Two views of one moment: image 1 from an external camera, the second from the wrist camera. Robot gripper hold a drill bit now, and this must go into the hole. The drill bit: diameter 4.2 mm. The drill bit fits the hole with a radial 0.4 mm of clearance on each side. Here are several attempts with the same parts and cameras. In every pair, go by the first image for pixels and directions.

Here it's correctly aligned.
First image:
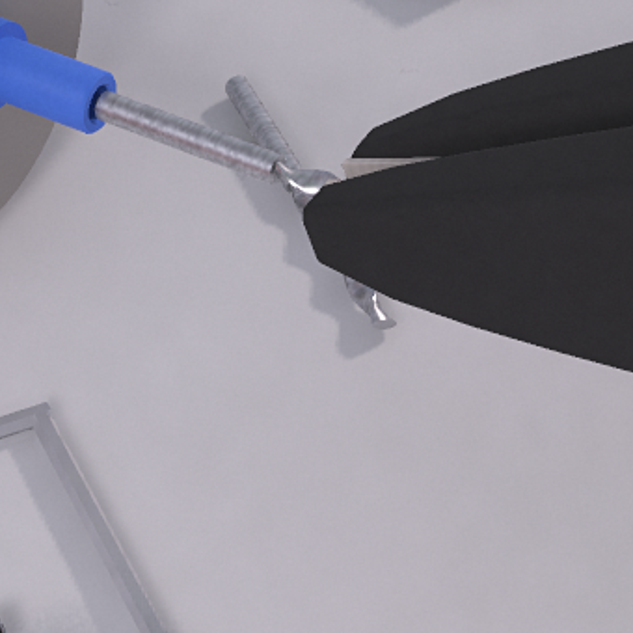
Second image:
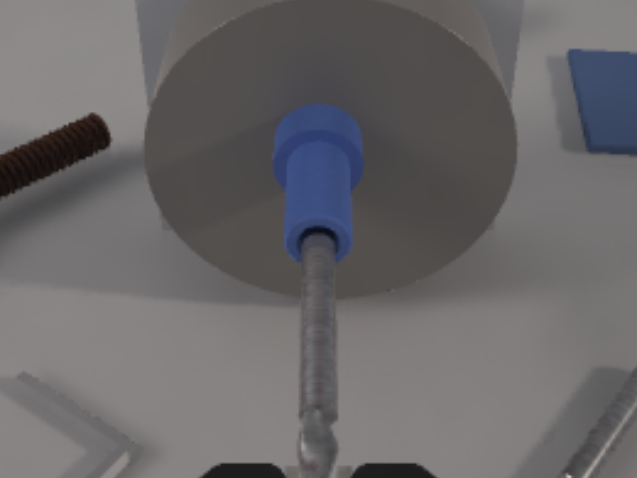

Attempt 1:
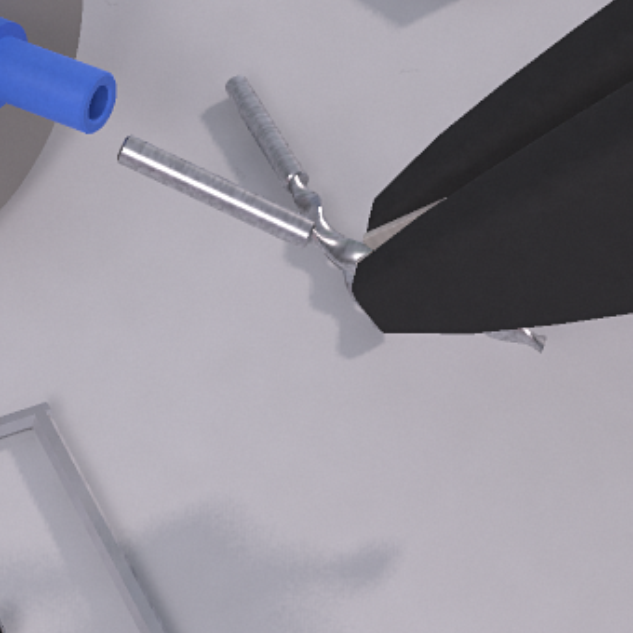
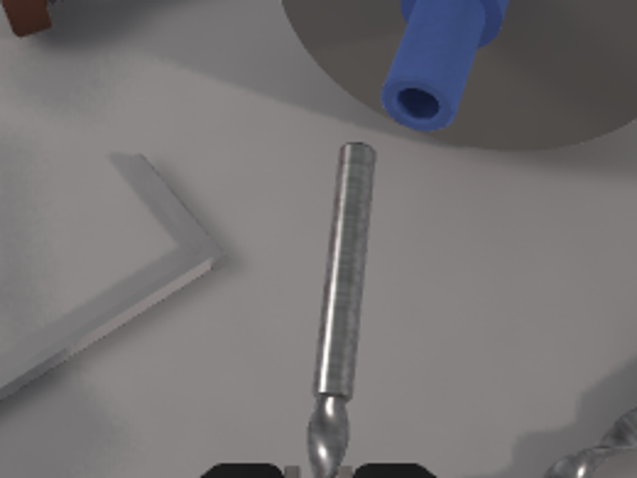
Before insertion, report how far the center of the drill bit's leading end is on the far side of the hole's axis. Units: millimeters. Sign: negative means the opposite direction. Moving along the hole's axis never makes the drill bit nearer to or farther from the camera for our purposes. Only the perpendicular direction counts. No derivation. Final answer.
-3
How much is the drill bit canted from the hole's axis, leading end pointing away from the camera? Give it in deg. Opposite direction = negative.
-19
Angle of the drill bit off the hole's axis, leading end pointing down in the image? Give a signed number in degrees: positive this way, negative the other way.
-4
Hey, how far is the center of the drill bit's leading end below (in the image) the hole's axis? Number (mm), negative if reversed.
5
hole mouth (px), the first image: x=100, y=103
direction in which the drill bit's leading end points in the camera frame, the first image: [-0.91, -0.42, 0.02]

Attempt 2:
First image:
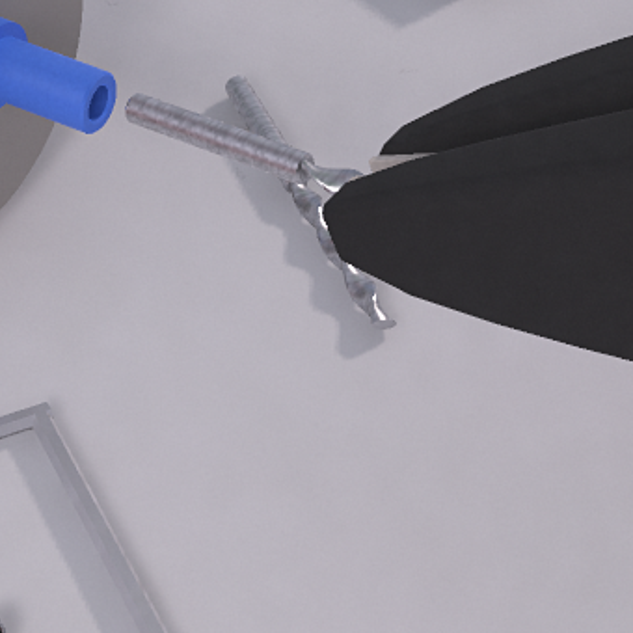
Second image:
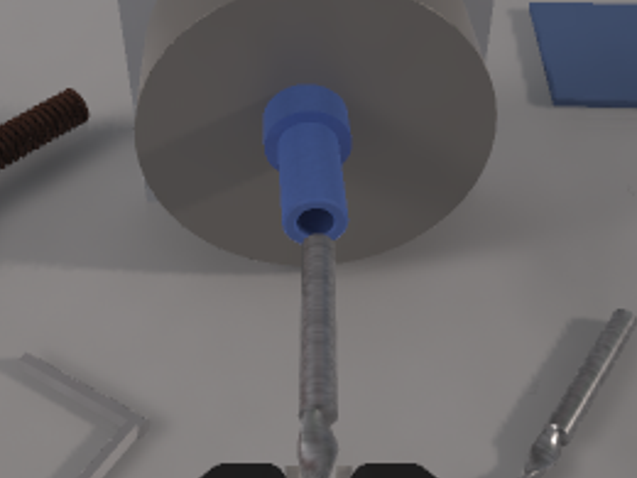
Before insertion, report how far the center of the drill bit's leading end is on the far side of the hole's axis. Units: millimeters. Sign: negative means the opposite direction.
-1
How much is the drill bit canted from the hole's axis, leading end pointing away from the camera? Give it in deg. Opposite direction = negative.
6
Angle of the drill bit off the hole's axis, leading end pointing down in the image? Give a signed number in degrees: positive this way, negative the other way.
0
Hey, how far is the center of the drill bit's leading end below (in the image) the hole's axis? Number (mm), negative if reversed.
-1
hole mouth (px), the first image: x=100, y=103
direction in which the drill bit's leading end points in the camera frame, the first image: [-0.83, -0.34, 0.44]

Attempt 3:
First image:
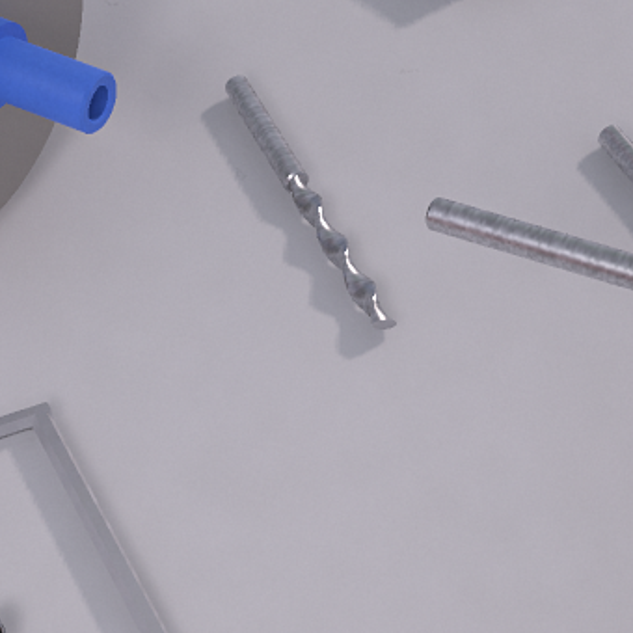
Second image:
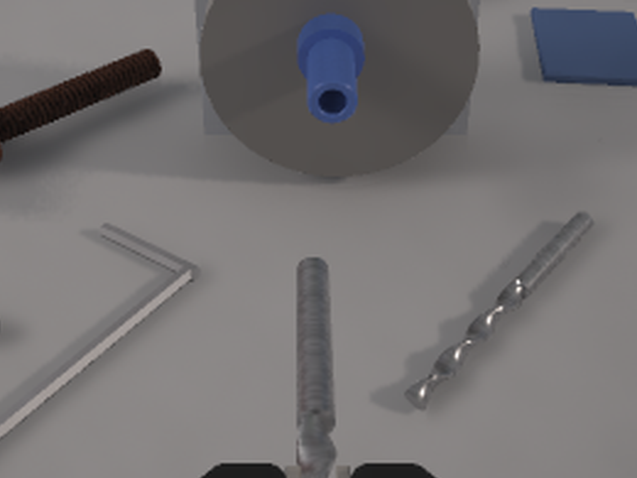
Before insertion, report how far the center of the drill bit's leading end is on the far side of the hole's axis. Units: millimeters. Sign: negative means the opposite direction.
-6
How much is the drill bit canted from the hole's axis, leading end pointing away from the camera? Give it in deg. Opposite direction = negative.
2
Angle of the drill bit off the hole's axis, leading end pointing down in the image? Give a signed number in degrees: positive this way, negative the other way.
4
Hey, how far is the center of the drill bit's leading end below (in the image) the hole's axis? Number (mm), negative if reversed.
-2
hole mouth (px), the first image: x=100, y=103
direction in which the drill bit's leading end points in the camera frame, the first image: [-0.87, -0.29, 0.39]

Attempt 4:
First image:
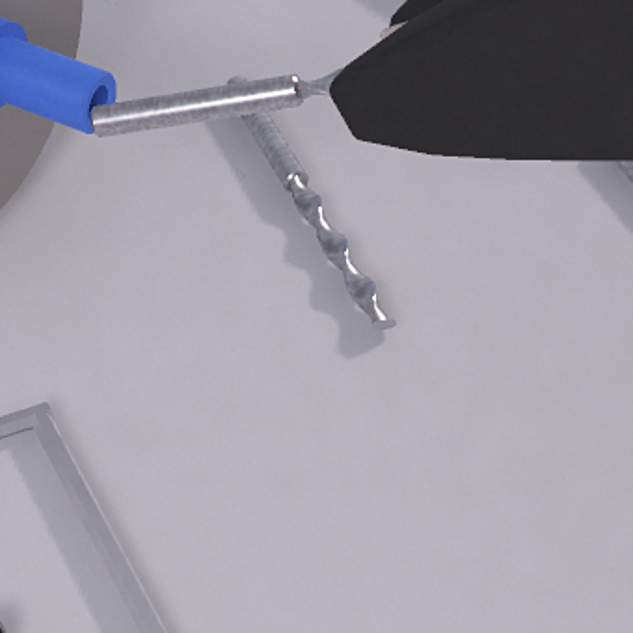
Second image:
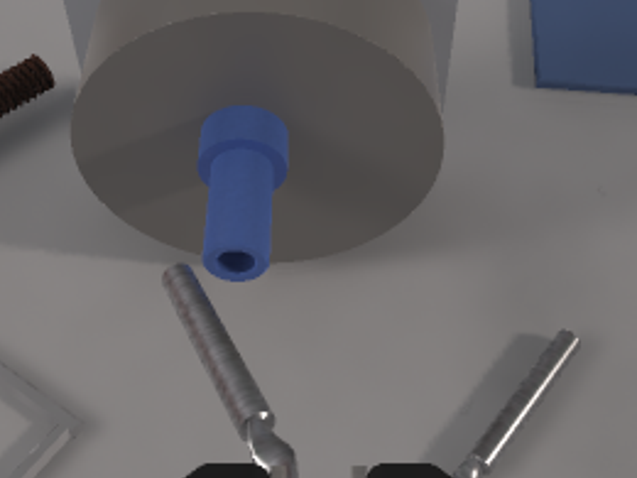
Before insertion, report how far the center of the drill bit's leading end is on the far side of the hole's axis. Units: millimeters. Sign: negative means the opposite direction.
-7
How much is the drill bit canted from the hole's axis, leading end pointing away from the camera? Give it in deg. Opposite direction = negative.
-9
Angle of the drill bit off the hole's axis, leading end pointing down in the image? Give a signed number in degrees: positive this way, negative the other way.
28
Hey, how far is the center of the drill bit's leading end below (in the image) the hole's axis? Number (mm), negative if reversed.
3
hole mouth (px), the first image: x=100, y=103
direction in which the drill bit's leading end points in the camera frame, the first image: [-0.97, 0.13, 0.21]
